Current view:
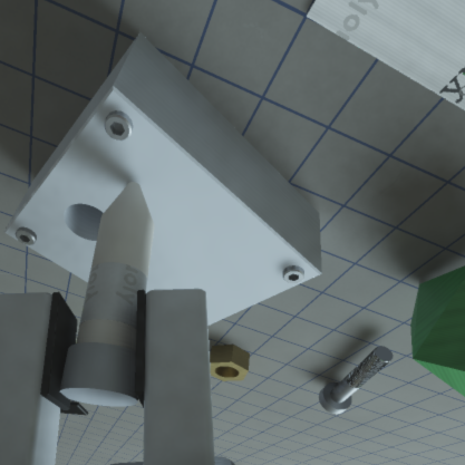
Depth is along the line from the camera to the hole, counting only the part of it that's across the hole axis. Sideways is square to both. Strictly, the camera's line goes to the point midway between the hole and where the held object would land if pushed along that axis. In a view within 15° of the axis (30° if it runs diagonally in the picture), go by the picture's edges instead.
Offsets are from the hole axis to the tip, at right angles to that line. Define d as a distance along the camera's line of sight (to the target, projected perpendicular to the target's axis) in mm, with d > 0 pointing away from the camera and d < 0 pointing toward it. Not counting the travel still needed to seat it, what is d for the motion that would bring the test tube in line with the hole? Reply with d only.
19.2
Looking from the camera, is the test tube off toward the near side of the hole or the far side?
Near side
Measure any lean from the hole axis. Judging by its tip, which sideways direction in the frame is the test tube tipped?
Left
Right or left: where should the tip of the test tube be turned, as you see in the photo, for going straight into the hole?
right
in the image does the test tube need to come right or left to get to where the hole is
left
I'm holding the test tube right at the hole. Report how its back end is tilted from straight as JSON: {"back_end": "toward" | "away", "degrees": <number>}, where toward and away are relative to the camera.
{"back_end": "away", "degrees": 8}
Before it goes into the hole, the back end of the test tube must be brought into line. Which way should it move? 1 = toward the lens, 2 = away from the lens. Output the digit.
1
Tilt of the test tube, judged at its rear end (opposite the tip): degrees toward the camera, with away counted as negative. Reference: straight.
-8°
